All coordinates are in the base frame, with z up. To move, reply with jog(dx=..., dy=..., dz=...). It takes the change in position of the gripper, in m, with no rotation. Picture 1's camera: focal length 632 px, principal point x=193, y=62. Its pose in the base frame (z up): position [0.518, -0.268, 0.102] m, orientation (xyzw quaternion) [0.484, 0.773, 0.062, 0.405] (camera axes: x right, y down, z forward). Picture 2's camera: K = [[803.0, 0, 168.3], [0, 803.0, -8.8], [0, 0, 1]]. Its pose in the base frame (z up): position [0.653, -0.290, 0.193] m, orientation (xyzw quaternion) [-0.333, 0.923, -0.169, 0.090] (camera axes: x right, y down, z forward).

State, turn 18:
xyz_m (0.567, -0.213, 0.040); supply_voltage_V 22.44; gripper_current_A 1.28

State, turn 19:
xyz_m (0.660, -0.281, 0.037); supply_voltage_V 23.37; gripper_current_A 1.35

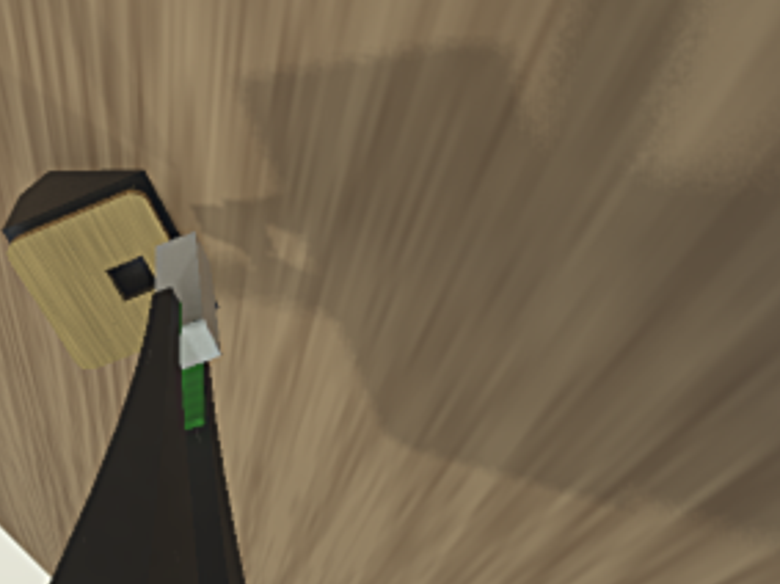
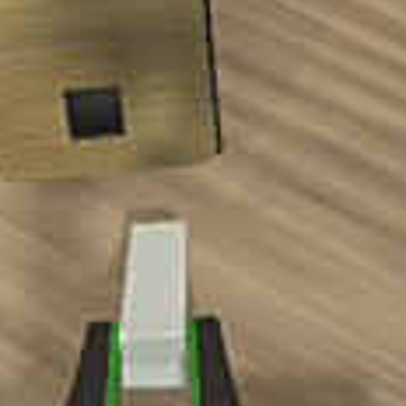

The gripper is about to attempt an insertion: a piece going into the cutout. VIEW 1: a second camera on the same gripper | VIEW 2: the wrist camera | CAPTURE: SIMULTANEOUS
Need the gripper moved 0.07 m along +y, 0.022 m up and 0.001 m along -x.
jog(dx=-0.001, dy=0.070, dz=0.022)
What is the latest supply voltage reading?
23.37 V
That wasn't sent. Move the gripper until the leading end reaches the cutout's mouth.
jog(dx=0.030, dy=-0.012, dz=0.000)
